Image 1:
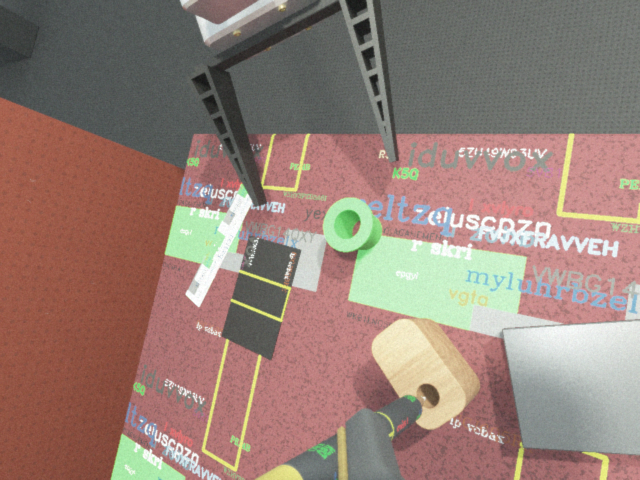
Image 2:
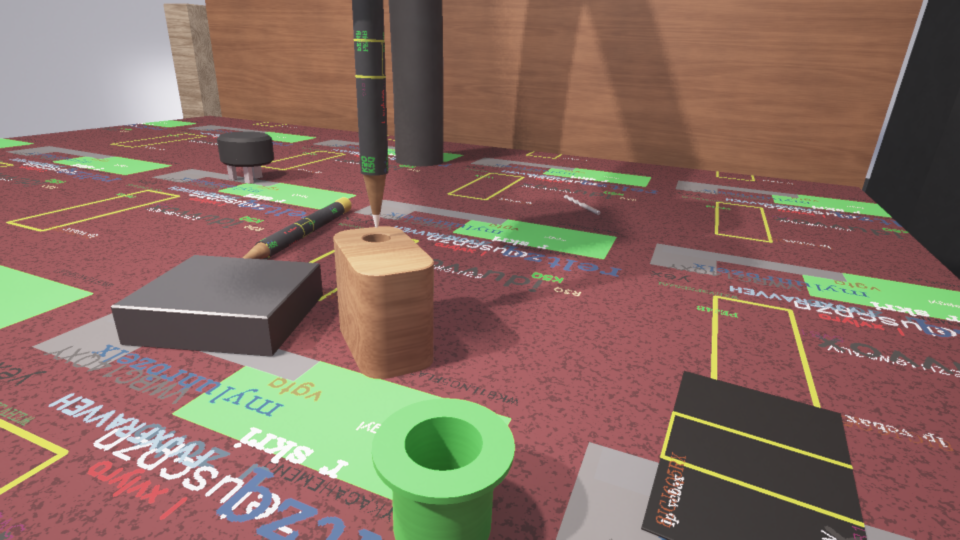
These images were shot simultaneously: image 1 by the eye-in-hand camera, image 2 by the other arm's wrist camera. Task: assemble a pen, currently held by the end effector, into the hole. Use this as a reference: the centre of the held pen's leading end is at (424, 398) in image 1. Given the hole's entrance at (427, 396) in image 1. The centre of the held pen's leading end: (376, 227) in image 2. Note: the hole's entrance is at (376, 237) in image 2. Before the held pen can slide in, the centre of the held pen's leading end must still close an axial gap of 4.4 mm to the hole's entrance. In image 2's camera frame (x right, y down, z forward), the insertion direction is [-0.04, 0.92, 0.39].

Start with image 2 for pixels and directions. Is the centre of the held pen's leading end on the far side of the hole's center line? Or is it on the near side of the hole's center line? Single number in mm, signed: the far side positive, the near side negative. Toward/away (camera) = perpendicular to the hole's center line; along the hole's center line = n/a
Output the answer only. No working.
0
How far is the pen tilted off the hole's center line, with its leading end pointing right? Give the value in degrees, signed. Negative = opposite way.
0
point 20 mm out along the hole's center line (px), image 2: (374, 190)
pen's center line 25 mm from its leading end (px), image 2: (374, 166)
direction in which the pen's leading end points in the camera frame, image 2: [-0.04, 0.92, 0.39]
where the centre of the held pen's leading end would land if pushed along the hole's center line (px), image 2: (377, 237)
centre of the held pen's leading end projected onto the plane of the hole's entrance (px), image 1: (427, 396)
